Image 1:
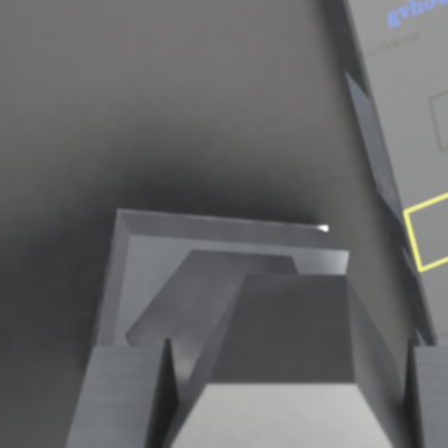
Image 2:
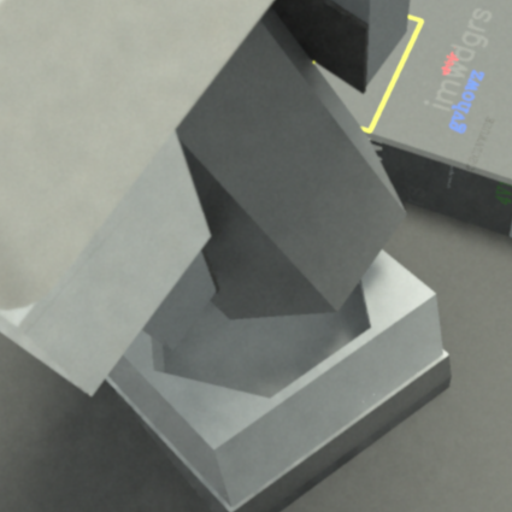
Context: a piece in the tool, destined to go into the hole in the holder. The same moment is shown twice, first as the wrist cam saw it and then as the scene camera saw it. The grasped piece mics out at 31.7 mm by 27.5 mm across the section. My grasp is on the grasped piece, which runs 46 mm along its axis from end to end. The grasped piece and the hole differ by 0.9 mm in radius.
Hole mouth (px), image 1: (228, 338)
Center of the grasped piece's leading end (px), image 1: (296, 359)
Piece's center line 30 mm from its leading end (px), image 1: (288, 442)
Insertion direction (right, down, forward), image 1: [-0.33, -0.16, 0.93]
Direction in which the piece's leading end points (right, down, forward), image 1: [0.00, -0.06, 1.00]
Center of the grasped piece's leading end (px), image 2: (299, 225)
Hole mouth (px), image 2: (255, 302)
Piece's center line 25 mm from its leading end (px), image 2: (211, 124)
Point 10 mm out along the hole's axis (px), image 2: (243, 252)
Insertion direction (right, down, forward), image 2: [0.11, 0.70, 0.71]
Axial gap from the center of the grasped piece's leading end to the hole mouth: 8.2 mm
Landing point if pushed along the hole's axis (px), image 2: (307, 265)
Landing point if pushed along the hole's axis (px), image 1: (281, 338)

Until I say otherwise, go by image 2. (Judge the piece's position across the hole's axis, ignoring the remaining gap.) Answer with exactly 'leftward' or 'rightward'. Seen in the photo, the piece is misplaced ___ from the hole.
rightward

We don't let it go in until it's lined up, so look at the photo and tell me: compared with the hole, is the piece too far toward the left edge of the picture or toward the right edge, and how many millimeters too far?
Toward the right edge, 8.0 mm

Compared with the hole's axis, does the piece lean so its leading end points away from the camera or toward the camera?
Away

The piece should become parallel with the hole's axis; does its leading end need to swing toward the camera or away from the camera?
Toward

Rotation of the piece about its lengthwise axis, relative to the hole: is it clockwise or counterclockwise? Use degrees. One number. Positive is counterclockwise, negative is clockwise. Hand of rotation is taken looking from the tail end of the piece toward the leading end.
10

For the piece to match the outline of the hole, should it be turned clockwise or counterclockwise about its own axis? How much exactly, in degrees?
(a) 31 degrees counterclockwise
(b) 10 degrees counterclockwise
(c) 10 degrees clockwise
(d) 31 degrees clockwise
c

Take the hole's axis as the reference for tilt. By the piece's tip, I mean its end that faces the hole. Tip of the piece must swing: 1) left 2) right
1

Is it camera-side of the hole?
No.

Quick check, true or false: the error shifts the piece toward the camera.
False

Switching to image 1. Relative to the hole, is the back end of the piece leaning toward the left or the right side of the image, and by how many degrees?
Toward the left side, 19 degrees

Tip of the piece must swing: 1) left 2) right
1
